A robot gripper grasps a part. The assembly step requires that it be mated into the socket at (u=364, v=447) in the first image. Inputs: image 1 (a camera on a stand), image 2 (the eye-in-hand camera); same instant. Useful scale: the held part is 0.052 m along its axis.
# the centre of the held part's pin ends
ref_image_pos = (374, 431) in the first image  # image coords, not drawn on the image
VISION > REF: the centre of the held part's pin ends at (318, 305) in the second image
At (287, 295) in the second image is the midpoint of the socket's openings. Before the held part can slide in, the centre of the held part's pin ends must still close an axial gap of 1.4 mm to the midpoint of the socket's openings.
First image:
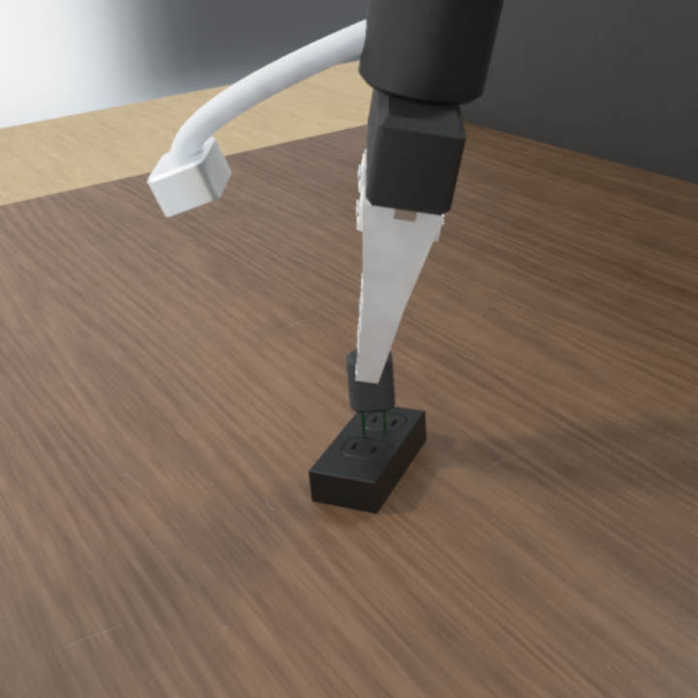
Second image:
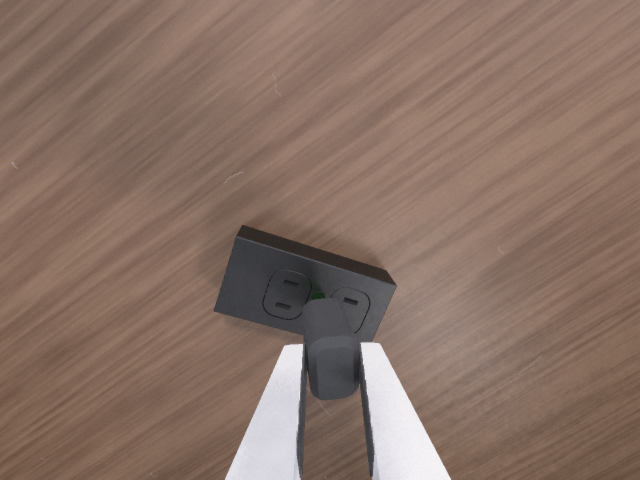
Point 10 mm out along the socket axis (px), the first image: (363, 433)
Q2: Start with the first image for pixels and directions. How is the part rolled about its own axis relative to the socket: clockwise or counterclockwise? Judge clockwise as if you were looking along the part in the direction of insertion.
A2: Counterclockwise
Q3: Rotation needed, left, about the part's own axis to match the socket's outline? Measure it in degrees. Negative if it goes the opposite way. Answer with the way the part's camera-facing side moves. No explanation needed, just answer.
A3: 22.5
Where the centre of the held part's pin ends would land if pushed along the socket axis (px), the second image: (318, 304)
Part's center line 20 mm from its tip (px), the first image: (372, 402)
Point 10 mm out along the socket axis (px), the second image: (286, 304)
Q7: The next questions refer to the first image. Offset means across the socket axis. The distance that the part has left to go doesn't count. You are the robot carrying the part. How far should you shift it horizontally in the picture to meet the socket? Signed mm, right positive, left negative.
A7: -7.0 mm
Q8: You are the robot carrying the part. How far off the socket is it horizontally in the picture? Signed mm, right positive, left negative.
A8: +7.0 mm
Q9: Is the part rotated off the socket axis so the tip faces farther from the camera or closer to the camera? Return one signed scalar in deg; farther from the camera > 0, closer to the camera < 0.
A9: -2.6
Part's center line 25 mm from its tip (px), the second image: (325, 332)
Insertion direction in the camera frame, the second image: [-0.08, -0.30, 0.95]
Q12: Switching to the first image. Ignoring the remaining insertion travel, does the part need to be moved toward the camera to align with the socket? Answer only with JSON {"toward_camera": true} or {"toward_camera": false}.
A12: {"toward_camera": true}
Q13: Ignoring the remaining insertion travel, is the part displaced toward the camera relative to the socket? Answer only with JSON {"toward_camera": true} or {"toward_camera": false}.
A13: {"toward_camera": false}
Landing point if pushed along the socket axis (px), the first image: (375, 433)
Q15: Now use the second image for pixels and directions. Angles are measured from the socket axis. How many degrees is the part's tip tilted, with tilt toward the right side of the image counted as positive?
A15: -2.6°
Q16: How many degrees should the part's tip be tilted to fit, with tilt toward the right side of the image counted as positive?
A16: 2.6°
